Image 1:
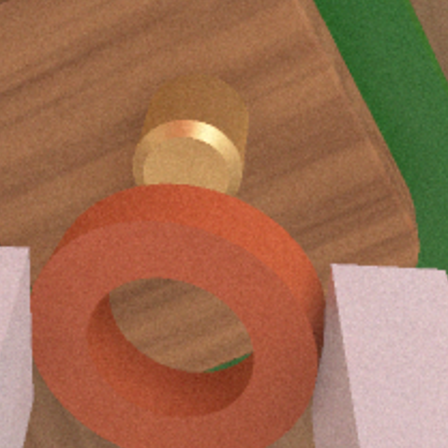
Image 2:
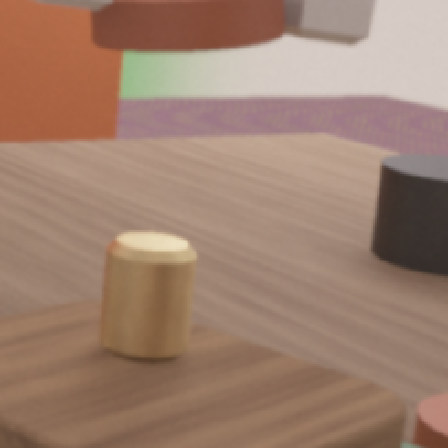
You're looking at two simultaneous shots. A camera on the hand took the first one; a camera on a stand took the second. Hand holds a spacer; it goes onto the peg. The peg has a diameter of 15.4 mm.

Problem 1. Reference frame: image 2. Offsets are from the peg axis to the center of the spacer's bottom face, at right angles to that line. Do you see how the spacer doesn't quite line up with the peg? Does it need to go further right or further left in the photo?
It needs to go further left.
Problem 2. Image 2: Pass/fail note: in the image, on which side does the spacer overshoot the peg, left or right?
Right
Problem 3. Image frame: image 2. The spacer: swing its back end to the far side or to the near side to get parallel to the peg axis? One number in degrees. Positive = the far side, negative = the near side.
+3
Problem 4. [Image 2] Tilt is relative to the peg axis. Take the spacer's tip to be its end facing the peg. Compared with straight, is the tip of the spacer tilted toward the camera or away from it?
The tip is tilted 3° away from the camera.
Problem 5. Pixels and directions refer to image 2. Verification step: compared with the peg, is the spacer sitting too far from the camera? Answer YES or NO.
YES
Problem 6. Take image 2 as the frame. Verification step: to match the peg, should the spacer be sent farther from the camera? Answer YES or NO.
NO
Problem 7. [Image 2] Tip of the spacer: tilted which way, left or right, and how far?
7° to the right
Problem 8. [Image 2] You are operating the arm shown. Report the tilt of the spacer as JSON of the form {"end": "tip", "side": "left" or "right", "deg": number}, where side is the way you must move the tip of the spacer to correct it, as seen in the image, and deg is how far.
{"end": "tip", "side": "left", "deg": 7}
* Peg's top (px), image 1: [186, 175]
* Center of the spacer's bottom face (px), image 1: [187, 307]
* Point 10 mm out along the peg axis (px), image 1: [178, 211]
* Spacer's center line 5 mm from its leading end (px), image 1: [176, 332]
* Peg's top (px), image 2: [152, 241]
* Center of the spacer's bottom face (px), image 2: [187, 38]
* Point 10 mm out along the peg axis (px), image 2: [157, 183]
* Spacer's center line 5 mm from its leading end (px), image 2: [186, 7]
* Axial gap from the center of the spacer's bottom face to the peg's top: 34 mm
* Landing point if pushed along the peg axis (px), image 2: [169, 239]
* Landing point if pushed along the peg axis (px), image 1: [212, 166]
